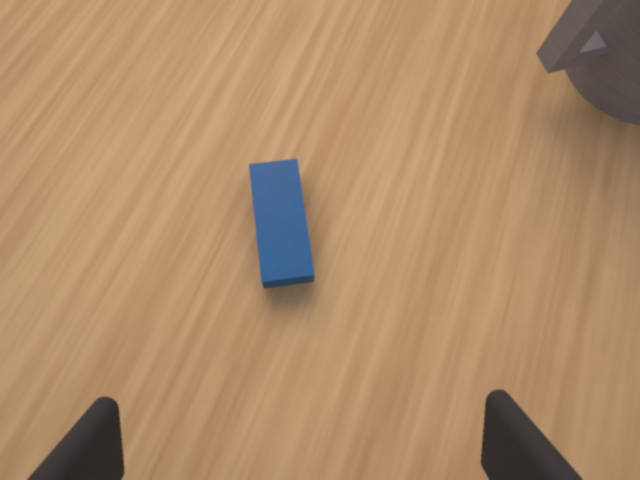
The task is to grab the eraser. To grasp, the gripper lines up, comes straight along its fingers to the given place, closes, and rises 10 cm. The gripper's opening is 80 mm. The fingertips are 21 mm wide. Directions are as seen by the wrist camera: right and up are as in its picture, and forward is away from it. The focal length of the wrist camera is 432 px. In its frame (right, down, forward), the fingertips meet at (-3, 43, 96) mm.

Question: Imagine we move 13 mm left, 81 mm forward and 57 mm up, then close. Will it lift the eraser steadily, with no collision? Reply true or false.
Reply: true

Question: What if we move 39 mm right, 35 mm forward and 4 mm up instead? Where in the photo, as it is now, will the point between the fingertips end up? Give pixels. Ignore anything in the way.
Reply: (435, 369)

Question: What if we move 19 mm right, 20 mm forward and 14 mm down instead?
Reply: (379, 454)

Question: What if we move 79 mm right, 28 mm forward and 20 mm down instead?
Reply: (581, 460)

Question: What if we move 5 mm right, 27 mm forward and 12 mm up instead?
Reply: (326, 351)

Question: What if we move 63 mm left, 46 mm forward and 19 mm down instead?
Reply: (118, 428)

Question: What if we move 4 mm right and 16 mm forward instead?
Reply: (323, 407)

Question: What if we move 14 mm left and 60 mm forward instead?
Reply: (273, 359)

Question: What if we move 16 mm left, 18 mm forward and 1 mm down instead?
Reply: (246, 408)
